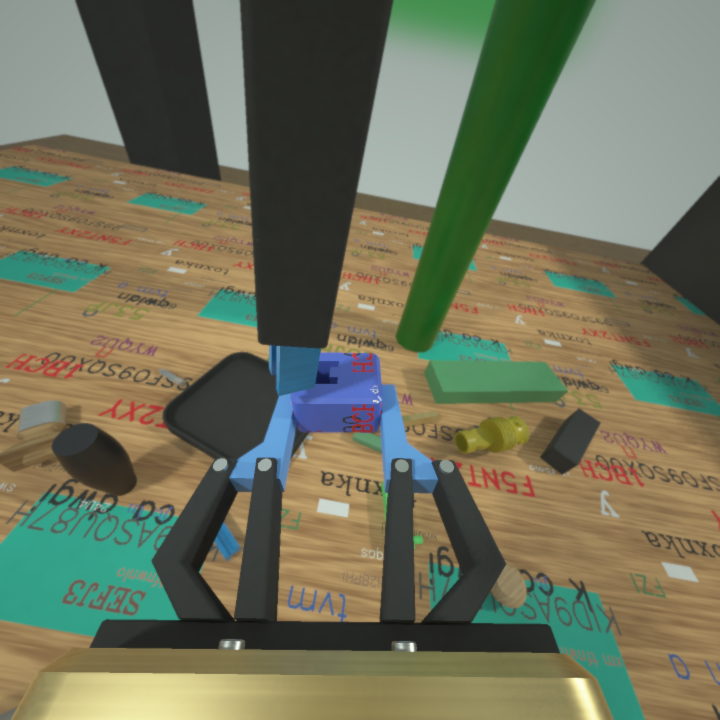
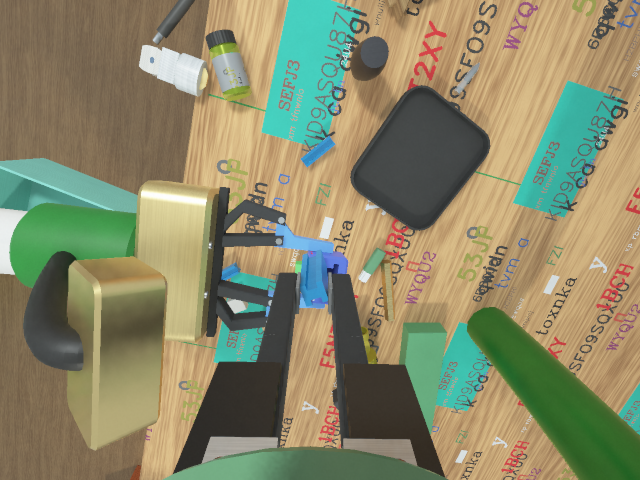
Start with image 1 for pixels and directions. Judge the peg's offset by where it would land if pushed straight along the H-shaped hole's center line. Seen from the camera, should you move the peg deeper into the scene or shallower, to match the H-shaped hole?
Deeper

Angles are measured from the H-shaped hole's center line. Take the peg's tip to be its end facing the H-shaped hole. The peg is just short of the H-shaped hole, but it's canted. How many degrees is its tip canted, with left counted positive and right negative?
+10°

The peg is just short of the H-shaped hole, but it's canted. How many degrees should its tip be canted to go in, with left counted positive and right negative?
-10°

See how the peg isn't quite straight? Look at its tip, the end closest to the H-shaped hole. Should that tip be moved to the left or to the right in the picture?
Right

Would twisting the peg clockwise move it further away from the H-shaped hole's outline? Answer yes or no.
No

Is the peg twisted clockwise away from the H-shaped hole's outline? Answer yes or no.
No

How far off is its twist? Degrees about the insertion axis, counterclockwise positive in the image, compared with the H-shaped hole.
+26

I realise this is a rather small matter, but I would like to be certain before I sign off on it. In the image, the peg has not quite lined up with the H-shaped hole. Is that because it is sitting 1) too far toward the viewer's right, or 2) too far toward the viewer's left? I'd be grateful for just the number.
2

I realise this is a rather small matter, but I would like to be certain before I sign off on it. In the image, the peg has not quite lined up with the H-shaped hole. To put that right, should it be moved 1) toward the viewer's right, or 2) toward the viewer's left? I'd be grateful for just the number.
1

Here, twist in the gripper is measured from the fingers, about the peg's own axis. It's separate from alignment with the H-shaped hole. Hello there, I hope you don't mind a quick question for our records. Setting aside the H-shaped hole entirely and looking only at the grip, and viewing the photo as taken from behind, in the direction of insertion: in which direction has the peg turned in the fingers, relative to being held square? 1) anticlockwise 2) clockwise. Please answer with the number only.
1

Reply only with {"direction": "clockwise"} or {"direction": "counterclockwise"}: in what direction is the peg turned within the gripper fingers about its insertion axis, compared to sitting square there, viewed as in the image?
{"direction": "counterclockwise"}

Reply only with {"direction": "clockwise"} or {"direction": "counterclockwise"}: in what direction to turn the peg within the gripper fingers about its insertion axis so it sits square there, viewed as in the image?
{"direction": "clockwise"}

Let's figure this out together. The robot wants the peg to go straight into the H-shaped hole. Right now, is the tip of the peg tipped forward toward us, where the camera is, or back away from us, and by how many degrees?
Back away from us, 6 degrees.

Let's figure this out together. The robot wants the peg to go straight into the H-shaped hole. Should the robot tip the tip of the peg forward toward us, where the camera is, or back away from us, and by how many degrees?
Forward toward us, 6 degrees.
